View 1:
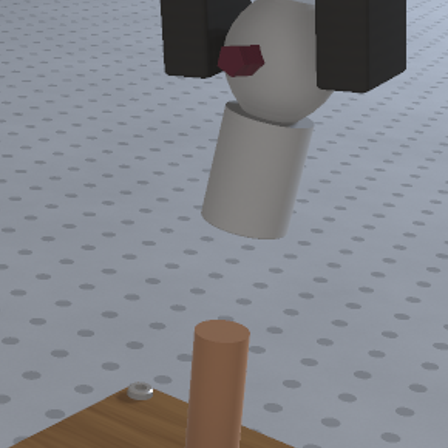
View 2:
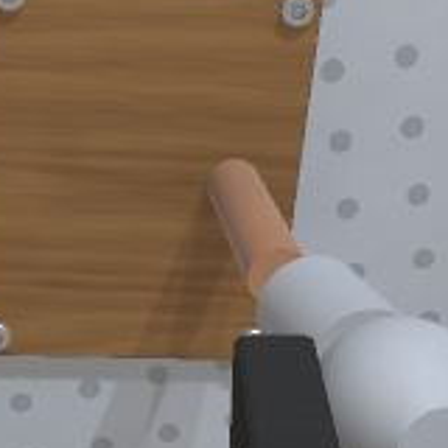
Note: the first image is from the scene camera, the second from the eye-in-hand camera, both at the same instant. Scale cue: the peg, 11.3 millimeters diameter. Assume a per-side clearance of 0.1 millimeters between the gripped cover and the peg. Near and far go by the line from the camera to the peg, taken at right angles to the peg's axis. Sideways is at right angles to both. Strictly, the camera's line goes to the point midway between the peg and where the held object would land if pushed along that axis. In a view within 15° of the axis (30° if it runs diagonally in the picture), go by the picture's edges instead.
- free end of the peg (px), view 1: [222, 331]
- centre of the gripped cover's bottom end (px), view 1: [244, 223]
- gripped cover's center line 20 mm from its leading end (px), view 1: [266, 127]
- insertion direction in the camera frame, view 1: [-0.07, 0.94, 0.32]
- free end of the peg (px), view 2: [279, 277]
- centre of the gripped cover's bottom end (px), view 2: [309, 308]
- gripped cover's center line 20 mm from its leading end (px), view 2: [358, 360]
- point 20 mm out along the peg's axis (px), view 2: [305, 331]
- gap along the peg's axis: 2.18 cm
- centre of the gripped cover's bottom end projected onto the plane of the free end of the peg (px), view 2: [280, 251]
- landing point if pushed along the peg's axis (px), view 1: [234, 323]
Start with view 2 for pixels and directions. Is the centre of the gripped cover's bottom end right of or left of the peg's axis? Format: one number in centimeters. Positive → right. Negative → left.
0.23
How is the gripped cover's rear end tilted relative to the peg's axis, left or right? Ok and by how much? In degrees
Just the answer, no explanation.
right, 8°
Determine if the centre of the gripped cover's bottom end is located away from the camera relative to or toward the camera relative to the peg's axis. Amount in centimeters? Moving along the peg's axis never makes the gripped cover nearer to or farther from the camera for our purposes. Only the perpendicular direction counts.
toward, 0.46 cm
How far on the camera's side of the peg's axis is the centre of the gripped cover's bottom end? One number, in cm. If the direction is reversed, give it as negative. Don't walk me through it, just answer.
0.46
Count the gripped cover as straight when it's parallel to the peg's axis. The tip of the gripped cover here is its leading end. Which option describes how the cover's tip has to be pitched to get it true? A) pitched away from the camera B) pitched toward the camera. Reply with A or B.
B
